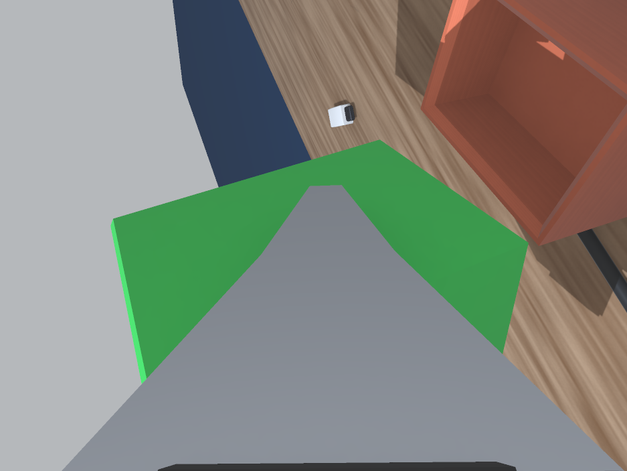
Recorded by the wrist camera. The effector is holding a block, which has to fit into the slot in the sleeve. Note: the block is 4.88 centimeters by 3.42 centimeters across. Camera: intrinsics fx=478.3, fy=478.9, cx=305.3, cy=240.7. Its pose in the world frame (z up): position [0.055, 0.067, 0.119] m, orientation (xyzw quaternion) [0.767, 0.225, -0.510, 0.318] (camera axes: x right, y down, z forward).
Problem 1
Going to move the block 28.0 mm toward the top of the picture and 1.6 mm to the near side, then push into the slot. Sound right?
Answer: No. Tilt the block's tail end 3.4° toward the top of the picture, pivoting on its leading end. Roll it 16.8° clockwise, as seen from its tail end. Then make that move, and guide it straight in.

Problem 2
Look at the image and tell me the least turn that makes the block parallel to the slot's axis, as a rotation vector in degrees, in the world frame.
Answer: [-3, -2, 0]

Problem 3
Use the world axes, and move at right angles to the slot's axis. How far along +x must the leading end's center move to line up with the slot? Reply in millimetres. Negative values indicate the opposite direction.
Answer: -18.8

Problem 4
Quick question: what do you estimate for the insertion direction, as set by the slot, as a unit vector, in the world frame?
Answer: [0.00, 0.00, -1.00]

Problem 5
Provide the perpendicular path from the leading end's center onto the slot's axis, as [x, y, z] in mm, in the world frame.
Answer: [-18.8, 20.8, 0.0]

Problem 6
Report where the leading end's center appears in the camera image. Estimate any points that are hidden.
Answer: [438, 244]

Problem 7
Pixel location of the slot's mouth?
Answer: [501, 105]

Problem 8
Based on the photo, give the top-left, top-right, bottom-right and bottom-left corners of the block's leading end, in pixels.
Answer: [385, 143], [527, 242], [500, 362], [384, 246]

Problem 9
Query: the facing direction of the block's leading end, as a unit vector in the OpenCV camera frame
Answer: [0.91, -0.31, 0.27]

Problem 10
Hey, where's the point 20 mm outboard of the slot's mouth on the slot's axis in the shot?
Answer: [430, 120]

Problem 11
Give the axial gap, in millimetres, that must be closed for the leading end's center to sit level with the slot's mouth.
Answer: 24.8 mm

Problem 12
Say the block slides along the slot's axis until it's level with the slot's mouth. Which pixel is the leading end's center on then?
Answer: [523, 218]

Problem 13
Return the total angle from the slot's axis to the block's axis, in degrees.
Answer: 3.4°
